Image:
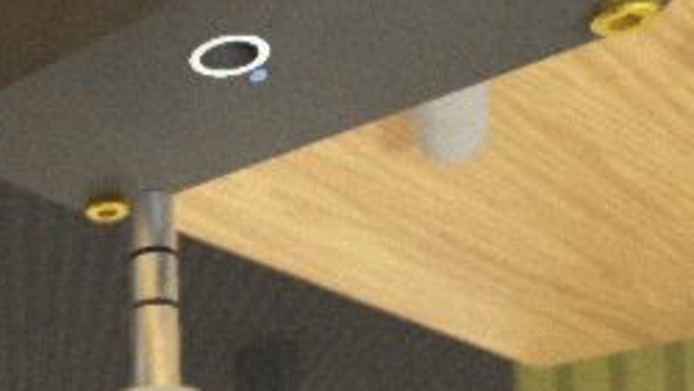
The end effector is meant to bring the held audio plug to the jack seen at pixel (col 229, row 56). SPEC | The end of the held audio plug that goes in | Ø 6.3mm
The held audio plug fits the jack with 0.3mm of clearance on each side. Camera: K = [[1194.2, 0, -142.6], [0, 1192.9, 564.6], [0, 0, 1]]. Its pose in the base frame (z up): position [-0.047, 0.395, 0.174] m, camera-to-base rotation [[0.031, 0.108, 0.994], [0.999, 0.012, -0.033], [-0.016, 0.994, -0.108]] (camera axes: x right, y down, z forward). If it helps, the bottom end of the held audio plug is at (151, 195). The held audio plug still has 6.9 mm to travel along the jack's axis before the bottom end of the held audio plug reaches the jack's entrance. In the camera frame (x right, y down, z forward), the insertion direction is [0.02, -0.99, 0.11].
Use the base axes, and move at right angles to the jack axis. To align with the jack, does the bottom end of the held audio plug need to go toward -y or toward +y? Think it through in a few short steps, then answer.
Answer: Move to the right ≈ 10.0 mm, along [-0.24, 0.97, 0.00]
Move further from the camera ≈ -22.9 mm, along [0.97, 0.24, 0.00]
y: 10.0 × 0.97 + -22.9 × 0.24 = 4.2 mm
Answer: +y
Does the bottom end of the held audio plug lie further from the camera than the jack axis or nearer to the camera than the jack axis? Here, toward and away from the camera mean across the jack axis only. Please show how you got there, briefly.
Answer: Tip at (151, 195), jack at (229, 56)
Gap along the axis ≈ 6.9 mm
Pushed straight in, it lands at (150, 149)
Its miss has a component of 83.3 px further from the camera
Scale that way ≈ 3.64 px/mm
Offset = 83.3 / 3.64 = 22.9 mm
Answer: Further
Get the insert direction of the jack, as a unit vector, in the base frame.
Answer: [0.00, 0.00, -1.00]
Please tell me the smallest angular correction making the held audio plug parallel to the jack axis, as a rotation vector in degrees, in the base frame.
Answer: [0, 4, 0]
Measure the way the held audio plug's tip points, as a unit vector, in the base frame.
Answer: [0.08, 0.00, -1.00]
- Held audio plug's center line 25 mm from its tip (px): (155, 365)
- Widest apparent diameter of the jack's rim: 61 px
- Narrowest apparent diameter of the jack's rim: 29 px
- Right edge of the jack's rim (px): (260, 52)
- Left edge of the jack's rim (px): (199, 59)
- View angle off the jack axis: 62°
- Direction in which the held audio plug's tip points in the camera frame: [0.02, -0.98, 0.18]
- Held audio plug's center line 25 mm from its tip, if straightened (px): (153, 369)
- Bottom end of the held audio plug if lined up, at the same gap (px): (230, 110)
